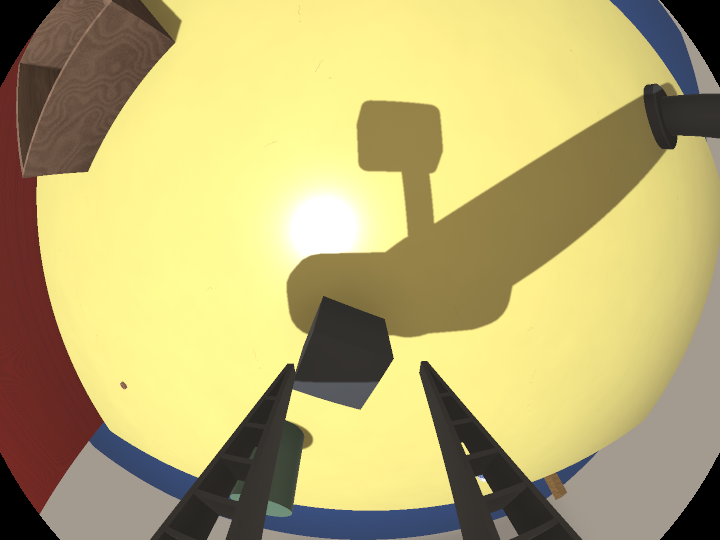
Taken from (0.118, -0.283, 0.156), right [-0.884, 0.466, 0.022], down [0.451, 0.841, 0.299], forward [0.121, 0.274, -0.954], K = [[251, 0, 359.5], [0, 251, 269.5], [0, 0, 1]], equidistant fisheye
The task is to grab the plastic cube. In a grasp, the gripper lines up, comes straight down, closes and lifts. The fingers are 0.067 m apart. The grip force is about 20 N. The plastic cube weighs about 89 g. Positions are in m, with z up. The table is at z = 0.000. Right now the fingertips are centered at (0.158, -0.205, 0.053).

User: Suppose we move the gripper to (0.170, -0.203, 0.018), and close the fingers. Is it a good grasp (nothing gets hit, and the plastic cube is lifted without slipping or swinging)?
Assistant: Yes.

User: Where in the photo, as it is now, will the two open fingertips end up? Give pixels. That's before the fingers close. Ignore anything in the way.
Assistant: (292, 343) and (392, 343)
